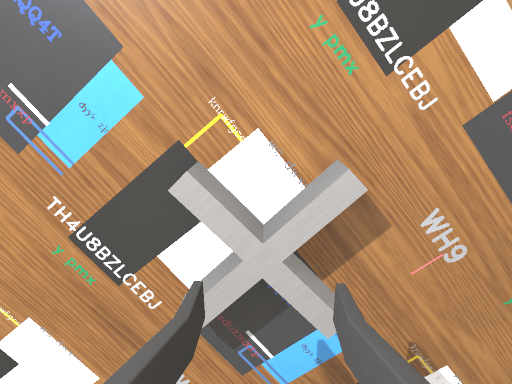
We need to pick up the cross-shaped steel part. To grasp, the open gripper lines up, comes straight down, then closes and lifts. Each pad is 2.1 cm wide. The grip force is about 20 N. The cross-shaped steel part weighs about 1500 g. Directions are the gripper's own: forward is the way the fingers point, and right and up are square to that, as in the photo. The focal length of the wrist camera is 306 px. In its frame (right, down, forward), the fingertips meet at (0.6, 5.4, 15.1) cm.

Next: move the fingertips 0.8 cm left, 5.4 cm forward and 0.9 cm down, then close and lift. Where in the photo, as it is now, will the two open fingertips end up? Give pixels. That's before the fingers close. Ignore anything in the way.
(209, 262) and (305, 263)

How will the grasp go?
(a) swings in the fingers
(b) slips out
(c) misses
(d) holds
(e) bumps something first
c
